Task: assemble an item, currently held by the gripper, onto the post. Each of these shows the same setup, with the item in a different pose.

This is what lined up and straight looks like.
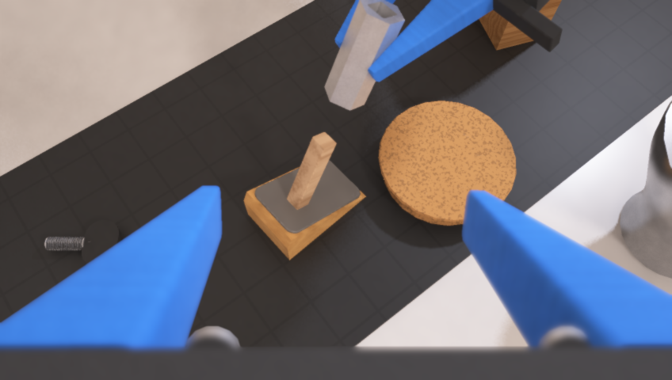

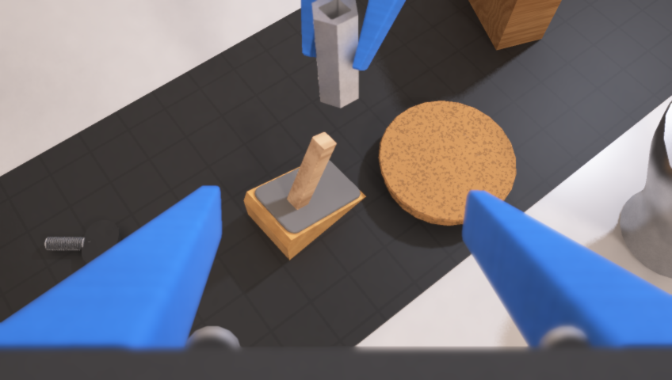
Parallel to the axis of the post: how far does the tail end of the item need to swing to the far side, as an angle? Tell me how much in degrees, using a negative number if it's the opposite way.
+14

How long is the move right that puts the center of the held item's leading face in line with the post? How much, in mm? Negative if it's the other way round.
+3.1

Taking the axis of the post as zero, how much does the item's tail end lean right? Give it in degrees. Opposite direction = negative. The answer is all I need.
-18

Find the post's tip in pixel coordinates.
(324, 140)

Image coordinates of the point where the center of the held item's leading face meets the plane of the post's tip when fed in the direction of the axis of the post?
(319, 137)

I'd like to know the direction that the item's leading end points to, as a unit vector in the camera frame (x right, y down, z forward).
[0.04, 0.57, 0.82]

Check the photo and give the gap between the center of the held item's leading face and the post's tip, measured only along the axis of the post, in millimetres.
29.9 mm

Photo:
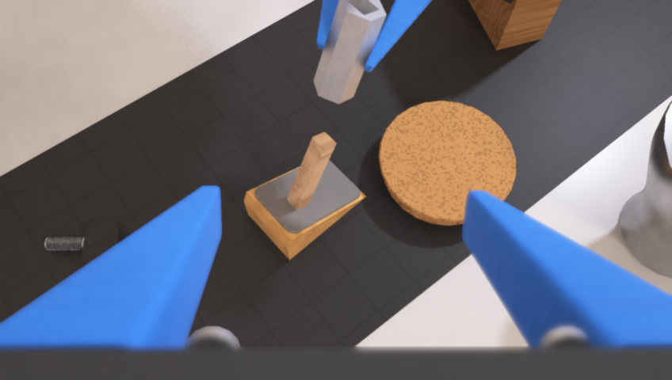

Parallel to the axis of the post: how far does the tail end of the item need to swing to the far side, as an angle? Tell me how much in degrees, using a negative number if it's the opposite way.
+5

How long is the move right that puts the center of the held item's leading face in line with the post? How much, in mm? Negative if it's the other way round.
+6.0

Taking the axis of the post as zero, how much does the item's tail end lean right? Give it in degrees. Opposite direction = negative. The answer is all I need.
-2

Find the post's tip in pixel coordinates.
(324, 140)

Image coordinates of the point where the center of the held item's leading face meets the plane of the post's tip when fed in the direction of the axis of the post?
(315, 131)

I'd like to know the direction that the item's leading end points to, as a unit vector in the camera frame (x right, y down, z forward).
[-0.27, 0.60, 0.75]

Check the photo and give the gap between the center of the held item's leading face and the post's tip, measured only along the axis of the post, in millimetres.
28.1 mm

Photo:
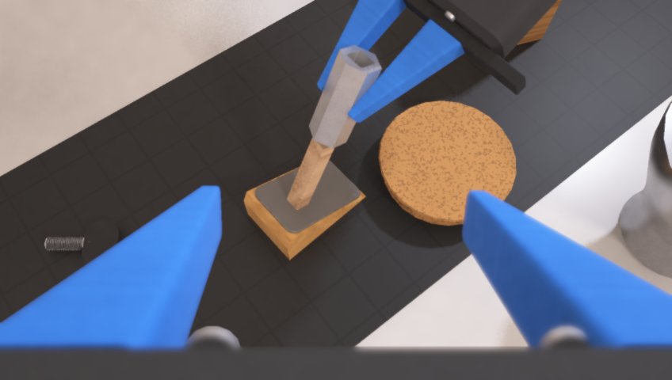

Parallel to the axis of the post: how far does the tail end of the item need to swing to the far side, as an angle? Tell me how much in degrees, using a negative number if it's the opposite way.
0

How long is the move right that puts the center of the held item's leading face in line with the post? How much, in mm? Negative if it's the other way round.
-0.1

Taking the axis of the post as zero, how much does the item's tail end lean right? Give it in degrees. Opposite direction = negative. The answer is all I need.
0

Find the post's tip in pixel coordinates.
(324, 140)

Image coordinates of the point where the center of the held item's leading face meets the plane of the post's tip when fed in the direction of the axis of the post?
(324, 140)

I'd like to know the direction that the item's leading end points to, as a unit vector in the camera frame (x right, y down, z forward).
[-0.33, 0.64, 0.69]

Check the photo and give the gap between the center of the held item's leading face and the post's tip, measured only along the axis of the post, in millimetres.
4.5 mm

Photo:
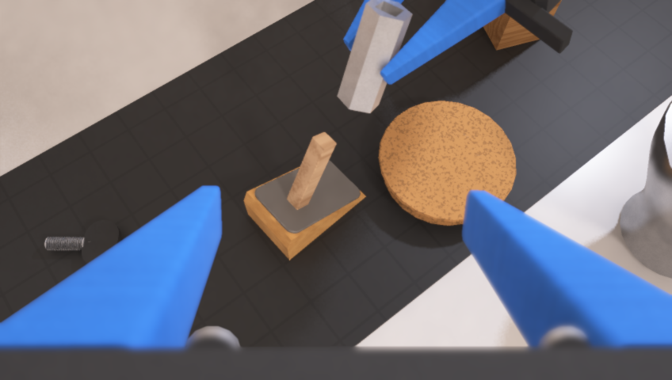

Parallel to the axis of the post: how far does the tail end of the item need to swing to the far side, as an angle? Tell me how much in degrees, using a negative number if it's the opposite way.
-3

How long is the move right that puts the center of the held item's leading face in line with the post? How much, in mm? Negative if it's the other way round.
-6.8

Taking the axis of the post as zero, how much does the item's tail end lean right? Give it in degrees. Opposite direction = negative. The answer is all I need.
-5

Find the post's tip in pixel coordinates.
(324, 140)

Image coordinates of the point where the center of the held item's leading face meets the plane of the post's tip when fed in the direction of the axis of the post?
(337, 145)

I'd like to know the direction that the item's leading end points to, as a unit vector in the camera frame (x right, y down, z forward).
[-0.25, 0.71, 0.65]

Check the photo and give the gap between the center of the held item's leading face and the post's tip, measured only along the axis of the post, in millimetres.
30.1 mm
